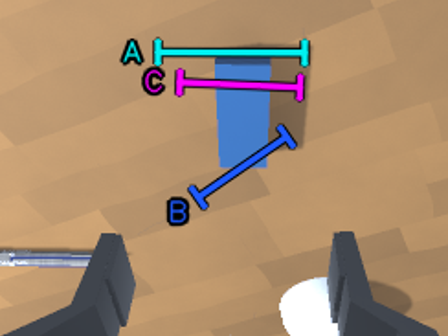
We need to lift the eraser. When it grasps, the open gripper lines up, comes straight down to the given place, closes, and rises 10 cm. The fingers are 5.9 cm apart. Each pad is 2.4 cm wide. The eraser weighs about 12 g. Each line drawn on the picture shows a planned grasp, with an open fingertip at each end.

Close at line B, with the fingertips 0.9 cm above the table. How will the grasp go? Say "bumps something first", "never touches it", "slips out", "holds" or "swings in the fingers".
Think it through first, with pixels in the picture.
Open fingertips: (198, 197) and (286, 136)
Way in: clear.
The fingers overlap it by 0.3 cm from their tips.
They meet a corner or a slope.
That's too steep for friction to hold.
Answer: slips out
